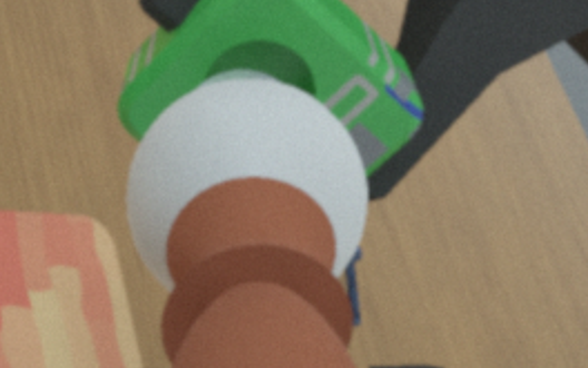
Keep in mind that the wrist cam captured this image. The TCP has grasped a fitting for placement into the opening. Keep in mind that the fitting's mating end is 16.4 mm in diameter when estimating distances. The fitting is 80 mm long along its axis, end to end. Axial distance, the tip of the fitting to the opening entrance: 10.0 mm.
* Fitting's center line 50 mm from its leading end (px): (259, 357)
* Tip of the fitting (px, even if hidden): (241, 122)
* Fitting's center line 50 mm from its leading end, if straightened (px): (244, 360)

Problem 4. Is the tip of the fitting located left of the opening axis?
Yes

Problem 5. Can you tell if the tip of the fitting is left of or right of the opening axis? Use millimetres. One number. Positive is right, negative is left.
-2.7
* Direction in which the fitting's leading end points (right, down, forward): [-0.05, -0.35, 0.94]

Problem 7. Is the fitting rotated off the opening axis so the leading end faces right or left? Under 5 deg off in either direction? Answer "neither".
neither

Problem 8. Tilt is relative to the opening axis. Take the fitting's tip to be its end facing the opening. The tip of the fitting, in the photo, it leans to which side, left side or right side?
left
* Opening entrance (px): (259, 93)
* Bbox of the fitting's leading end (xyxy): [184, 70, 296, 172]
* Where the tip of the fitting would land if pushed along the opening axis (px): (240, 92)
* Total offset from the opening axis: 2.7 mm
